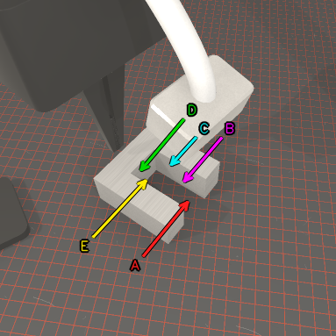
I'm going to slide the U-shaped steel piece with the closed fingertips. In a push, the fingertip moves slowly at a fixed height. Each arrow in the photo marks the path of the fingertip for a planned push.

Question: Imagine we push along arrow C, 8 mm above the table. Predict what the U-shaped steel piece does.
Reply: It slides along with almost no turn.
